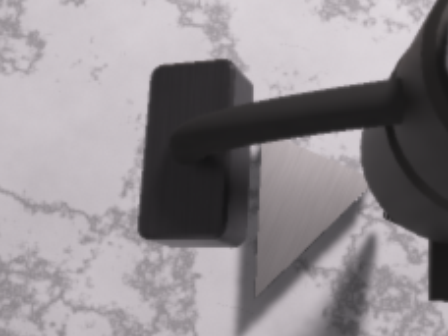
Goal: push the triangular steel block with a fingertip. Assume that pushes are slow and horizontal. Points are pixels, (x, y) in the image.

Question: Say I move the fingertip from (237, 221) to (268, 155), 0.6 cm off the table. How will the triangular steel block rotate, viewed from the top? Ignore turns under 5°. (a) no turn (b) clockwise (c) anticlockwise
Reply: b
